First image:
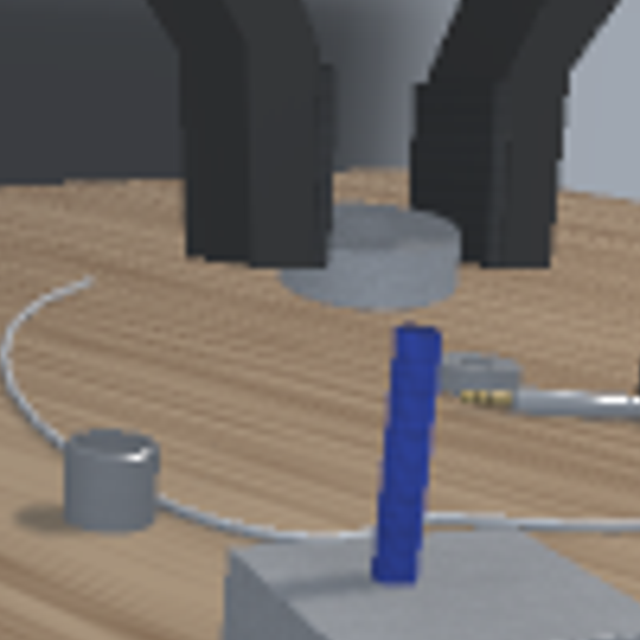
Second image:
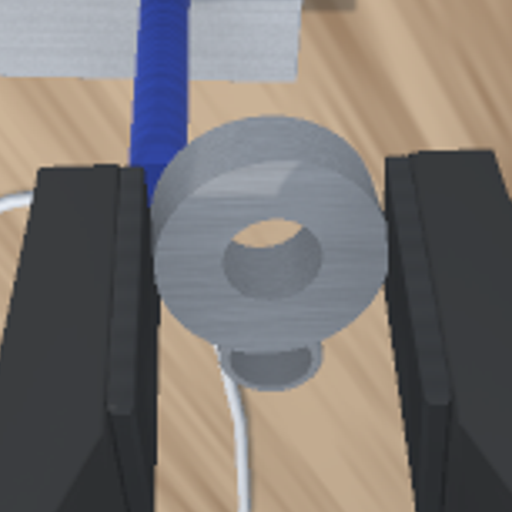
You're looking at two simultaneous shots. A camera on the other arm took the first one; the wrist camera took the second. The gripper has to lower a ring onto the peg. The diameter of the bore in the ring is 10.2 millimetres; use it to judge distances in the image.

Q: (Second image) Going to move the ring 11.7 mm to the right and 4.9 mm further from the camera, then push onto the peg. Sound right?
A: Not yet. That move goes the wrong way. Tilt the ring's tail end 5° to the left and 7° further from the camera, pivoting on its leading end. Move the ring 11.7 mm to the left and 4.9 mm further from the camera. Then guide it straight on.
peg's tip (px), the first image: [419, 329]
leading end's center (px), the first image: [367, 281]
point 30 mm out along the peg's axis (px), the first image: [440, 120]
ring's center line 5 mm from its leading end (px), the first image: [369, 246]
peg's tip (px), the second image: [157, 185]
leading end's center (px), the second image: [262, 208]
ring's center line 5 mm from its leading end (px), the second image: [269, 241]
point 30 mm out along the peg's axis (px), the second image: [146, 430]
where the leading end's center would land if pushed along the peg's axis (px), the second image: [259, 154]
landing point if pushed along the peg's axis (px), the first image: [361, 338]

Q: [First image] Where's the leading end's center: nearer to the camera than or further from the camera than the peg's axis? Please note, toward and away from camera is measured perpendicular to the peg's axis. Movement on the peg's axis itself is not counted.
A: nearer
